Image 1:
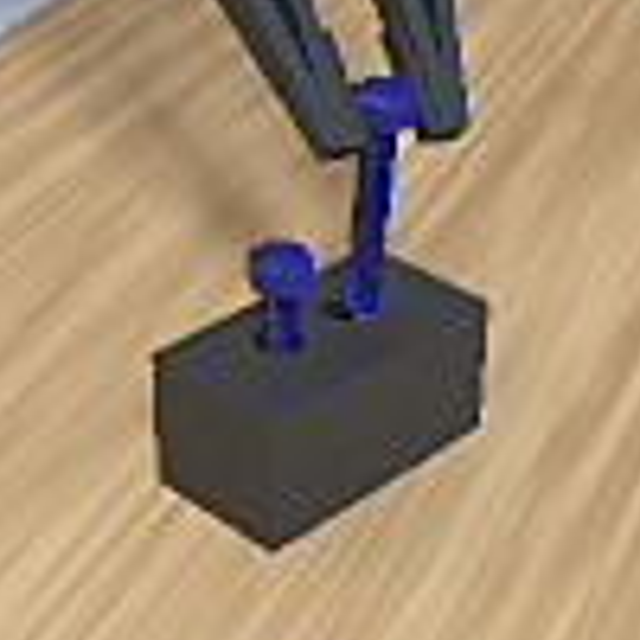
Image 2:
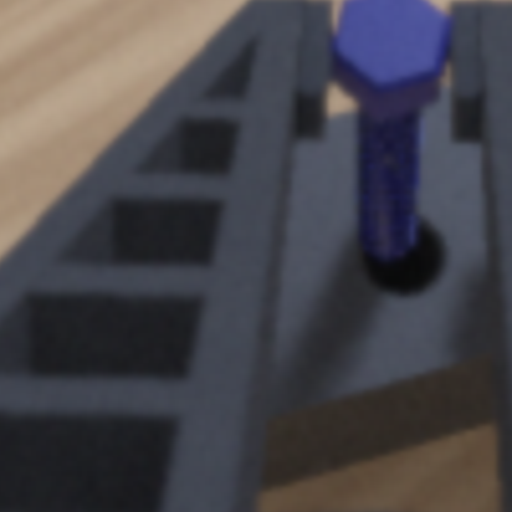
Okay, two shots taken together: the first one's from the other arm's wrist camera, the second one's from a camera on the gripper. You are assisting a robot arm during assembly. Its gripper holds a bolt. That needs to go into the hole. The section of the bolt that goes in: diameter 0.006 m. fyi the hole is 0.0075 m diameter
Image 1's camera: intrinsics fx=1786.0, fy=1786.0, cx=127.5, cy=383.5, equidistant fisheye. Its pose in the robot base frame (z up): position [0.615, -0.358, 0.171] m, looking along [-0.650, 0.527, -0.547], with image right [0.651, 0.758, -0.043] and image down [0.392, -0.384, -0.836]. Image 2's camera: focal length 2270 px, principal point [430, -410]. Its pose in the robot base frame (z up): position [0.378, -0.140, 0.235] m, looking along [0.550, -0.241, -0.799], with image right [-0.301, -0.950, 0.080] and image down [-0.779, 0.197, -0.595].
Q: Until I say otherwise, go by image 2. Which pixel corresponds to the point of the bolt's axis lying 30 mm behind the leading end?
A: [389, 82]
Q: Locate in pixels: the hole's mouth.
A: [403, 255]
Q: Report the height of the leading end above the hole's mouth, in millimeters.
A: 0 mm
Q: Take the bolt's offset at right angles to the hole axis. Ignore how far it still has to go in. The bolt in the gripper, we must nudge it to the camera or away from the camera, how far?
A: To the camera, 2 mm.
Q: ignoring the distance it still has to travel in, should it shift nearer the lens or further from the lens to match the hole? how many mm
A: nearer the lens, 2 mm
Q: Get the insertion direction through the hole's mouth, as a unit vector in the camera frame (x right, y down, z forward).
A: [-0.08, 0.60, 0.80]
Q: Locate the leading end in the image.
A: [386, 230]
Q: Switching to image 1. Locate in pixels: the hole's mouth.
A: [343, 306]
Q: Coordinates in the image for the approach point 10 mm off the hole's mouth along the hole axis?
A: [344, 251]
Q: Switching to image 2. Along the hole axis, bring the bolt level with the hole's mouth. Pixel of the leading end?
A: [385, 231]
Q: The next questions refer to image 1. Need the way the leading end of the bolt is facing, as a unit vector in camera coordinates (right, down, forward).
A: [-0.03, 0.82, 0.57]
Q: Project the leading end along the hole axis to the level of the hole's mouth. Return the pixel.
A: [359, 310]
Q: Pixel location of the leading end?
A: [359, 308]
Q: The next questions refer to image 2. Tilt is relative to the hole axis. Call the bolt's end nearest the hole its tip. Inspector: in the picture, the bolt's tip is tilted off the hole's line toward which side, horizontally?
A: Right
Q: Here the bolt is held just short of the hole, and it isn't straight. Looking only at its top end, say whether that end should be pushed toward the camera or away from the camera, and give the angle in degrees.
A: Toward the camera, 2°
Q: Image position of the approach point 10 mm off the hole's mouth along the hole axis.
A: [411, 215]
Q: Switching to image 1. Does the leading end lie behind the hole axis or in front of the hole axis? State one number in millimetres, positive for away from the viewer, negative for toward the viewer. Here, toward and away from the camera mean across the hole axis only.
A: -1
